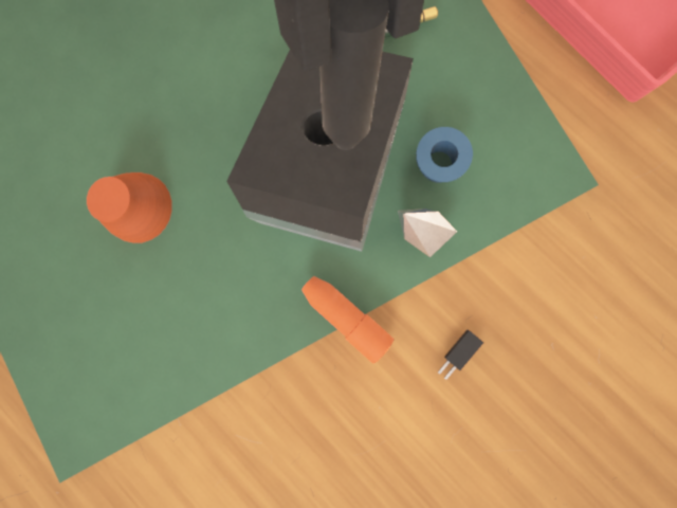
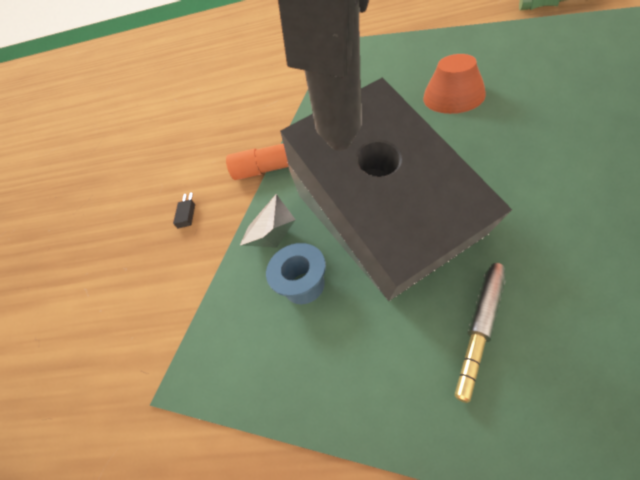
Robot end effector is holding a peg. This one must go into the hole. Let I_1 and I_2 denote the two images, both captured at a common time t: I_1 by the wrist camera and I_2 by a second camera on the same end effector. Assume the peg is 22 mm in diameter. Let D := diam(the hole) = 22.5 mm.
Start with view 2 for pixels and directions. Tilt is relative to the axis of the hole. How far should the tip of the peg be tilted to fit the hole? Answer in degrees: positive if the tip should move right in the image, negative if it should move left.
-4°

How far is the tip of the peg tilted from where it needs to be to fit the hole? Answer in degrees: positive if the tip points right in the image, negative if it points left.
+4°

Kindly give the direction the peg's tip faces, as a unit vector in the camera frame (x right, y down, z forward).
[0.10, 0.40, 0.91]

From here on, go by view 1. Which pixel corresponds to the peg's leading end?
(345, 140)

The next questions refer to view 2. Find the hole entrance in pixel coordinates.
(378, 157)

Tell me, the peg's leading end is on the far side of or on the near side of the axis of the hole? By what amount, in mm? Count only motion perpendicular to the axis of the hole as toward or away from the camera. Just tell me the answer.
0.4 mm to the far side

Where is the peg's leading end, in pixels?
(340, 142)

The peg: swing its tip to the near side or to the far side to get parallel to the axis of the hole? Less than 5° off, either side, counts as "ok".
ok

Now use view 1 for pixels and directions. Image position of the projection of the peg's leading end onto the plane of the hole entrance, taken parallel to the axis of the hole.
(345, 153)

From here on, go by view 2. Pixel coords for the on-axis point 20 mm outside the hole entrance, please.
(382, 132)

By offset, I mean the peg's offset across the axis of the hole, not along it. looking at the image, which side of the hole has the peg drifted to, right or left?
left

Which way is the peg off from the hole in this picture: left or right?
left

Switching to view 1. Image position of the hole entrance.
(324, 126)

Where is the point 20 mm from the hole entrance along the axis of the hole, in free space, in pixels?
(321, 97)

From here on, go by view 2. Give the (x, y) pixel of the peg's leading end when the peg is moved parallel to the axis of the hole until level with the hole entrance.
(340, 155)

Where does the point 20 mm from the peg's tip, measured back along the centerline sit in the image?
(337, 112)
